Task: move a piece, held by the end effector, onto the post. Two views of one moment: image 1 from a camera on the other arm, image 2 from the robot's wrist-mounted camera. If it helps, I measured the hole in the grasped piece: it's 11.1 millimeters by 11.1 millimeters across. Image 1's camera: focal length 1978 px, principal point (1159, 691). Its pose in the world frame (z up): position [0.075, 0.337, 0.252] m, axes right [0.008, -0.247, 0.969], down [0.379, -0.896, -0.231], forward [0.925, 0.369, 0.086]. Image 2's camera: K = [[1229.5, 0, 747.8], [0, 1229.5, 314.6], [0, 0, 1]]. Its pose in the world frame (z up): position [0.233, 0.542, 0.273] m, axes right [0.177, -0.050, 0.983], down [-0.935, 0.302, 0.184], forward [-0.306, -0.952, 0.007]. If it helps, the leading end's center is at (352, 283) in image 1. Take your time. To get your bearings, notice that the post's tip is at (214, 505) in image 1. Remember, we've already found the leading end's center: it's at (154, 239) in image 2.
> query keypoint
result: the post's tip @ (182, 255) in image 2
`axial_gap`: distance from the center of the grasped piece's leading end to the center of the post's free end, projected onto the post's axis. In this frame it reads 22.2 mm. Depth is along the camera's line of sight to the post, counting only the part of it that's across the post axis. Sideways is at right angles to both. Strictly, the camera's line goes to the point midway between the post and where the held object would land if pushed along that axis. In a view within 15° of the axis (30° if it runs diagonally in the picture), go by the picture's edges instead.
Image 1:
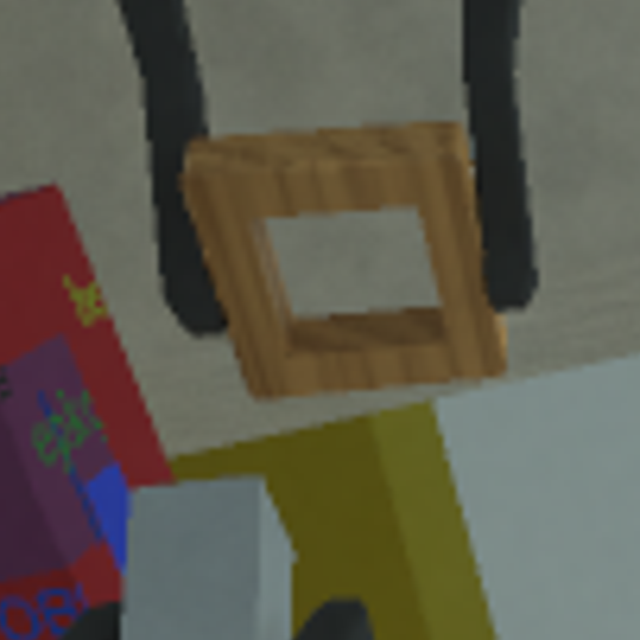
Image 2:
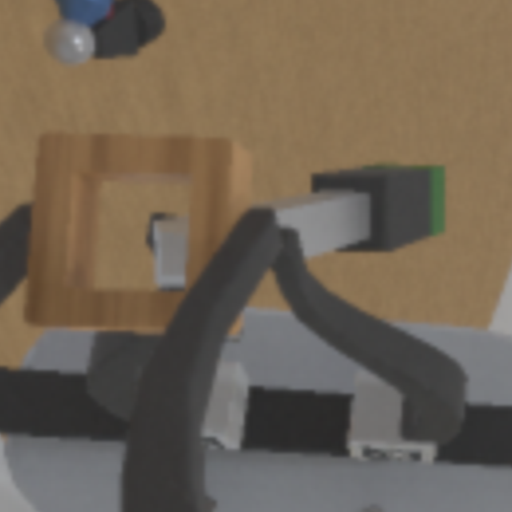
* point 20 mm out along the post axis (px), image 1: (224, 271)
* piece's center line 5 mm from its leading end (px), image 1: (355, 246)
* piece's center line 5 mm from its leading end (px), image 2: (129, 231)
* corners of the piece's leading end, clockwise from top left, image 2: (67, 144), (254, 149), (242, 335), (53, 329)
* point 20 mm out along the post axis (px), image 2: (93, 277)
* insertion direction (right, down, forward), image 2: [-0.01, -0.16, 0.99]
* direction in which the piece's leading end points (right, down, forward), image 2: [-0.01, 0.09, 1.00]
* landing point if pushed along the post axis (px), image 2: (244, 220)
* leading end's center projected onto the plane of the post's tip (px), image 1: (353, 533)

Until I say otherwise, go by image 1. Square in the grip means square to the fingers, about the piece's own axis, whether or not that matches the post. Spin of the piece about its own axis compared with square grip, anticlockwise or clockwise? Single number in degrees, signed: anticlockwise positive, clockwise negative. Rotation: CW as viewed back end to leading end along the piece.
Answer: 0

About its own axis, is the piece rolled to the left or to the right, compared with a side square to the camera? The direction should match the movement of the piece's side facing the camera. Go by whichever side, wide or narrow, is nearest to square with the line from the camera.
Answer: left

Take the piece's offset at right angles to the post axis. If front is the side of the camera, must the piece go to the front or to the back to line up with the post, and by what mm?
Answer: To the front, 2.3 mm.

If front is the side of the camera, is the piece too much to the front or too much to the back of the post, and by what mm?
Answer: Too much to the back, 2.3 mm.

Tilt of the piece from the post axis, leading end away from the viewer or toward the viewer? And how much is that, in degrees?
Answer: toward, 14 deg

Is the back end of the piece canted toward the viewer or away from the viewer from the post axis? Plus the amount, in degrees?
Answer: away, 14 deg
